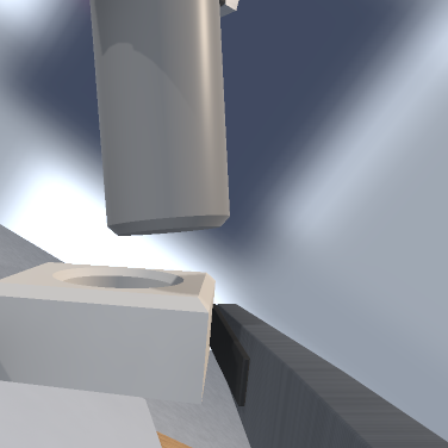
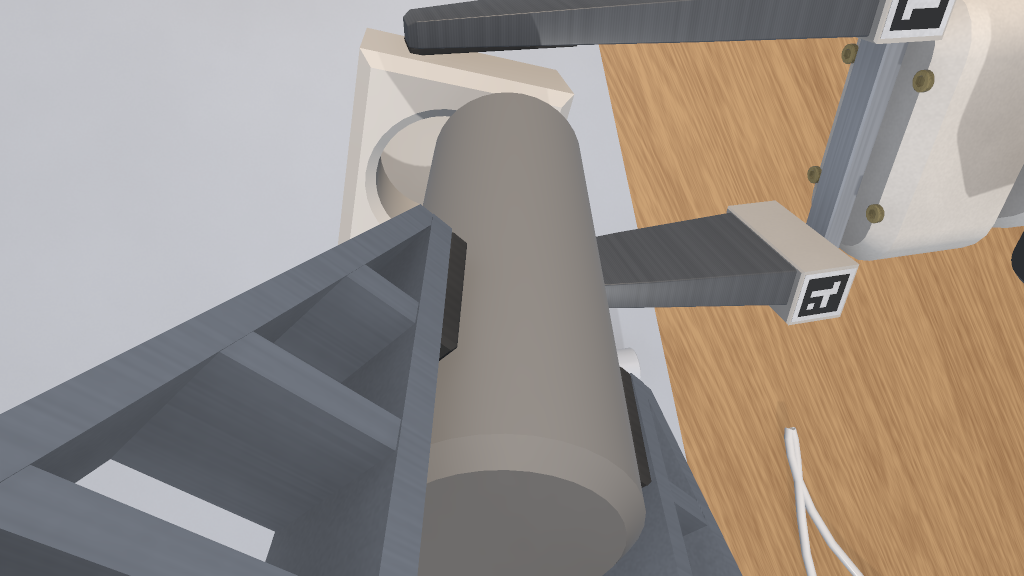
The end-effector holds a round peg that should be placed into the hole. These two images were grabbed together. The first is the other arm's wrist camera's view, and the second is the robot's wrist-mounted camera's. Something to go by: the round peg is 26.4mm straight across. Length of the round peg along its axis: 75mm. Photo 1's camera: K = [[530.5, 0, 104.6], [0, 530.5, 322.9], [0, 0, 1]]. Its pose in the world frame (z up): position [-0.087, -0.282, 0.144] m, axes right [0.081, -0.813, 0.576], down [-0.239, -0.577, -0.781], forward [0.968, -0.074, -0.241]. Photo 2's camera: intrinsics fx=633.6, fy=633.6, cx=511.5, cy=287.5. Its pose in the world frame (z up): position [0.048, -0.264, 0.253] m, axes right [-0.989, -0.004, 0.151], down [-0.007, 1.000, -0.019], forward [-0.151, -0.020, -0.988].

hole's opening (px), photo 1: (117, 276)
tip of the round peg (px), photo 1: (168, 231)
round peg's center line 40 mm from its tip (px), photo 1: (156, 37)
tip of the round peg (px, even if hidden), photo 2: (507, 158)
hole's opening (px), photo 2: (444, 186)
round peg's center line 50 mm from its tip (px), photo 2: (505, 352)
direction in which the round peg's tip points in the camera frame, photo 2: [0.00, -0.63, 0.78]
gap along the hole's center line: 0.0121 m
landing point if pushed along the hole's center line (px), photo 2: (500, 136)
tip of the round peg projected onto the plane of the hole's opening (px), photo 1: (164, 286)

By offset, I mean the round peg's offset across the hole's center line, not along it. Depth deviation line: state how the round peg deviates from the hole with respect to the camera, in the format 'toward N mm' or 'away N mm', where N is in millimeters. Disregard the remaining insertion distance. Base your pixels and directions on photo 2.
toward 8.4 mm

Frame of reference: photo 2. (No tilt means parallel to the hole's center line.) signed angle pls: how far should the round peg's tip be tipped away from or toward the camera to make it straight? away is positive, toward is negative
+5°
